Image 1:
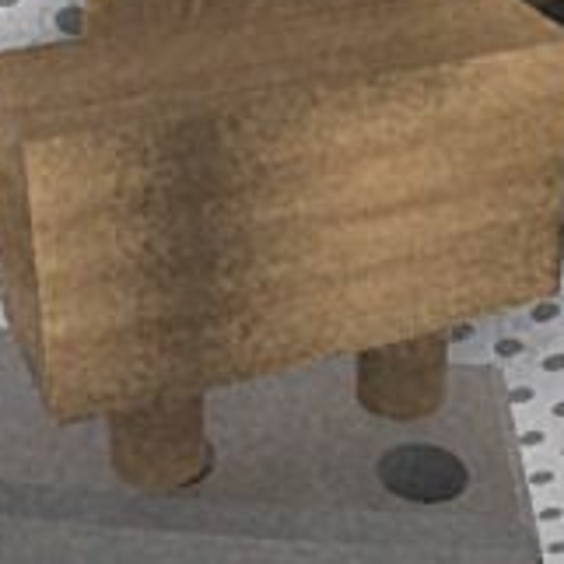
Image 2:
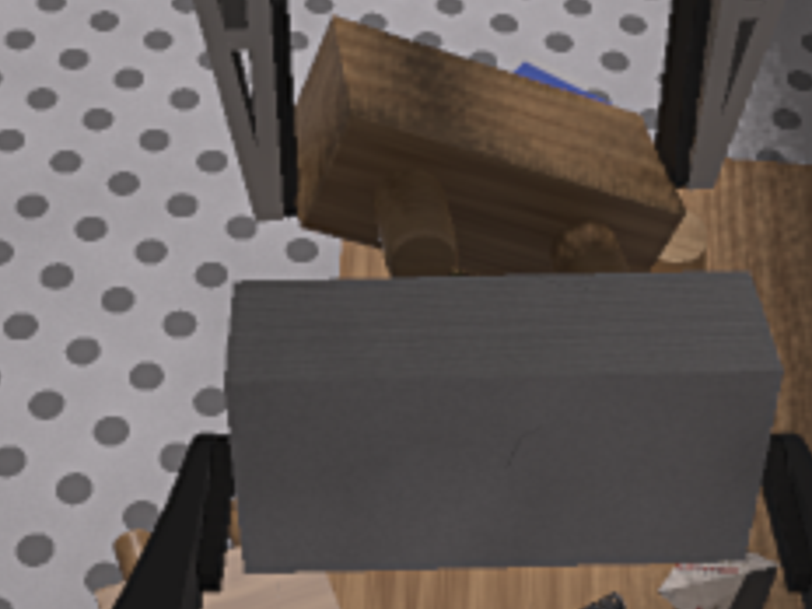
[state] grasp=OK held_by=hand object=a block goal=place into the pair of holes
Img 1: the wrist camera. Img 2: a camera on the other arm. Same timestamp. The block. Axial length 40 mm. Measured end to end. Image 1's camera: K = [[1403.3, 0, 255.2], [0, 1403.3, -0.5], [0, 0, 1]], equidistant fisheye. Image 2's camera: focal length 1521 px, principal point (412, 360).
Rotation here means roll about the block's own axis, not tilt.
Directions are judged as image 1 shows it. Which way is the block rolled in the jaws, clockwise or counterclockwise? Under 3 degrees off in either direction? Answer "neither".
Counterclockwise
